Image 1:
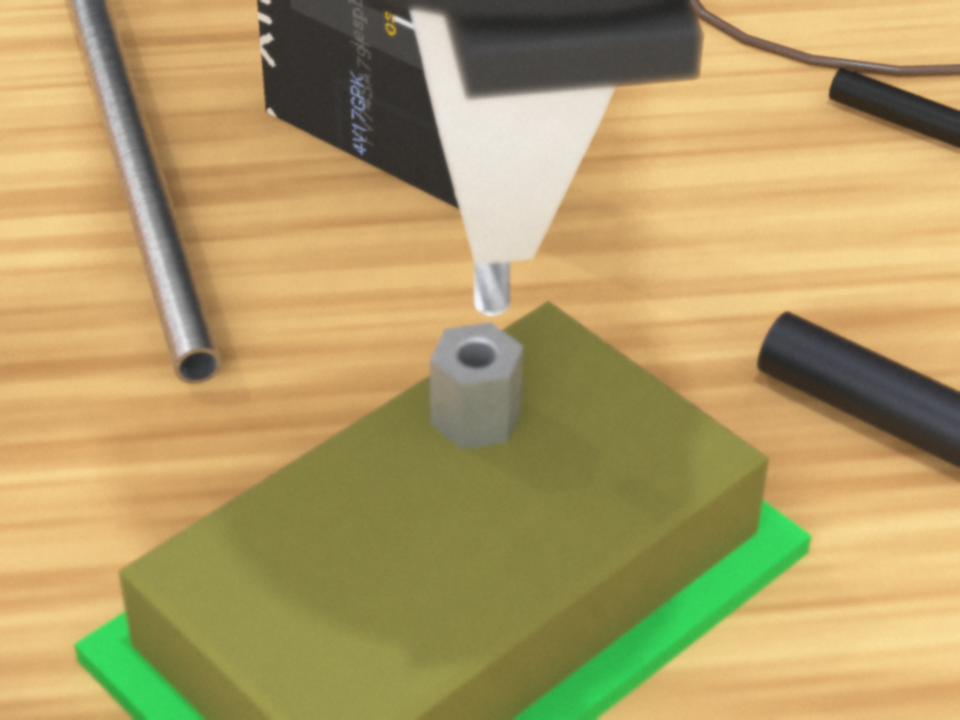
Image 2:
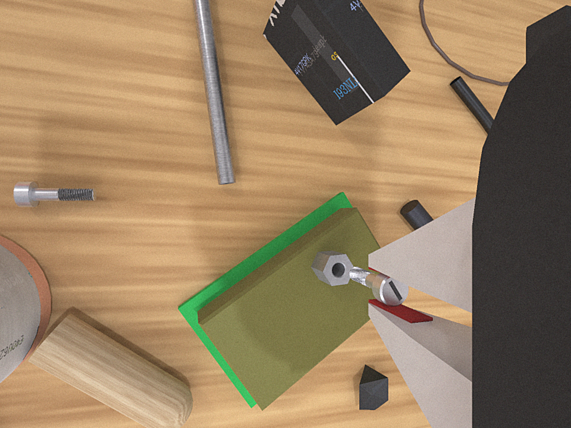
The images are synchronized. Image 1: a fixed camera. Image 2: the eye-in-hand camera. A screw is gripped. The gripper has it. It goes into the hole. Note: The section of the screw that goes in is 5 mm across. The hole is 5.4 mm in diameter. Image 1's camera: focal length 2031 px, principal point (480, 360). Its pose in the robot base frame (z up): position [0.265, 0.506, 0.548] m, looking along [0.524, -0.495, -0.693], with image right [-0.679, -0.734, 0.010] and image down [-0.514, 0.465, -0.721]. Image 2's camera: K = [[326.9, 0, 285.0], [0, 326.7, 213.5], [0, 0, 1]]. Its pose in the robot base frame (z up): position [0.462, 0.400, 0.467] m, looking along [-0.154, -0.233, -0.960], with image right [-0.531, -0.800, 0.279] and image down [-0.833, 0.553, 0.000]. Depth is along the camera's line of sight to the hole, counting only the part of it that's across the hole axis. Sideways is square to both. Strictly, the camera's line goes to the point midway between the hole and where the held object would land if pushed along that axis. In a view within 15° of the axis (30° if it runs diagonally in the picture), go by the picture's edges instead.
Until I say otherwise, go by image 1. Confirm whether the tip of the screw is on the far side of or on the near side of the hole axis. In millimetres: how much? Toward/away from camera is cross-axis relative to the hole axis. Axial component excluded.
far side, 1 mm

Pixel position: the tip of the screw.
(492, 303)

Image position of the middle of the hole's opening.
(476, 352)

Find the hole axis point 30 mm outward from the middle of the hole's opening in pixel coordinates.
(478, 184)

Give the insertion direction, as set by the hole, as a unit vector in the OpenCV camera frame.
[-0.01, 0.72, 0.69]

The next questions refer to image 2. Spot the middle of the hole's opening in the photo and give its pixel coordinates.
(338, 269)

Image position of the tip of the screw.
(354, 273)

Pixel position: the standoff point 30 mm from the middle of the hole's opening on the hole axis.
(383, 286)

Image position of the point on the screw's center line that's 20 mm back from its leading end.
(385, 286)

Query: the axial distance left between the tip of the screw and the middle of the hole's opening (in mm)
9 mm

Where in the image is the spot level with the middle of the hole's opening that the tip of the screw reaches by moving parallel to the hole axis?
(343, 269)

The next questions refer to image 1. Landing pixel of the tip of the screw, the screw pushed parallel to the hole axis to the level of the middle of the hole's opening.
(491, 350)
